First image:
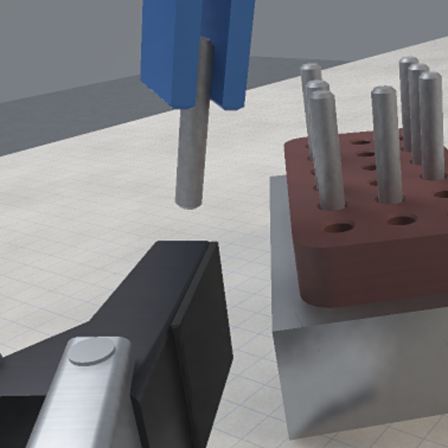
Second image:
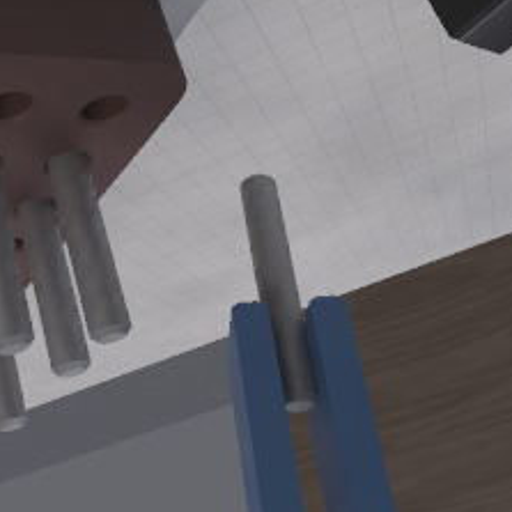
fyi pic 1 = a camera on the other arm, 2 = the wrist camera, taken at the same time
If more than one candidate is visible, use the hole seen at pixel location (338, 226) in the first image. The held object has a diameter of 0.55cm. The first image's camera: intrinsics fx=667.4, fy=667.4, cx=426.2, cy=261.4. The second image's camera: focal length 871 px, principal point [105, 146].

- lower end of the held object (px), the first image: [188, 206]
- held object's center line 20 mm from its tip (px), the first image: [194, 116]
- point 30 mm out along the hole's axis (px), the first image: [323, 80]
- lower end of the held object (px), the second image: [256, 181]
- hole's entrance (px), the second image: [105, 111]
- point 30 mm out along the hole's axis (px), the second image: [170, 335]
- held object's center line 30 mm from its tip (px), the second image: [291, 365]
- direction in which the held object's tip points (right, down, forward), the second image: [-0.05, -0.79, 0.61]
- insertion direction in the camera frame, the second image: [-0.24, -0.85, 0.47]
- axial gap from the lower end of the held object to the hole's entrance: 3.6 mm
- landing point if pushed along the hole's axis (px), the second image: [249, 161]
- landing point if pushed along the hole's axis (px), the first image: [191, 221]
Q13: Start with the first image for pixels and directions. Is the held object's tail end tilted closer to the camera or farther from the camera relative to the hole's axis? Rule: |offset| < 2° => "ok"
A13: closer
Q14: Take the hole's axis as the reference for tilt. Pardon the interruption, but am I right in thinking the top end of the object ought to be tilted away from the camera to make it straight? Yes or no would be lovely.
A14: Yes
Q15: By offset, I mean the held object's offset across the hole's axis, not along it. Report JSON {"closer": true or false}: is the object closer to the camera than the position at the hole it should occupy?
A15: {"closer": false}
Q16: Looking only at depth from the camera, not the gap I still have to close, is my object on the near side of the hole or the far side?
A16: It's on the far side.
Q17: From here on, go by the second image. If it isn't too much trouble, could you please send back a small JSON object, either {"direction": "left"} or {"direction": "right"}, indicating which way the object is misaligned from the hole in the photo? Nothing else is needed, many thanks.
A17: {"direction": "right"}
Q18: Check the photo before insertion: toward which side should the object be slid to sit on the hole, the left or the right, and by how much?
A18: The left, 16.8 mm
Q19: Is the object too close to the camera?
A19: No.
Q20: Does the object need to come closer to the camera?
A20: Yes.
